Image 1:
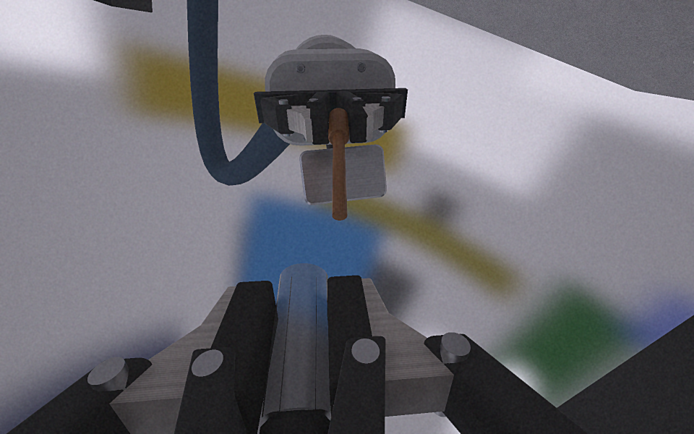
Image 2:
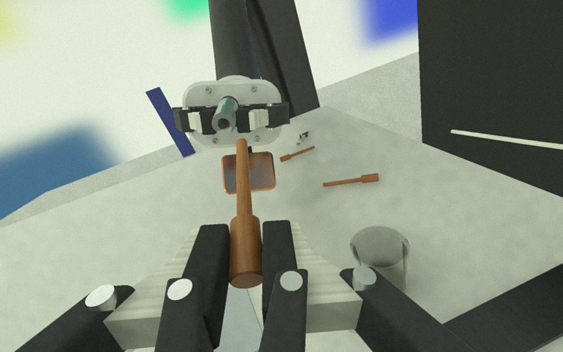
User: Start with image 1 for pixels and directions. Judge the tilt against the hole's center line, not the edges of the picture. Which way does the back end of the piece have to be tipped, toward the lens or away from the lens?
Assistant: Away from the lens
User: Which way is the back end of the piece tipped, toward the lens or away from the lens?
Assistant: Toward the lens
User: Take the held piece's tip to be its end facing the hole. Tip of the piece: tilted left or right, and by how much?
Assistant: Left by 3°
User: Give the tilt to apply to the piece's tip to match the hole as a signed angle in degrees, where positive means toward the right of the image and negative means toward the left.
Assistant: +3°
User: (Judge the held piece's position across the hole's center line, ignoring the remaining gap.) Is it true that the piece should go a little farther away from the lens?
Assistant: Yes
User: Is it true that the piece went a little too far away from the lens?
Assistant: No
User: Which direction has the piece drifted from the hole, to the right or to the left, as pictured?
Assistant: It has drifted to the right.
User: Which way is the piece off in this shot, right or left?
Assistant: It's off to the right.
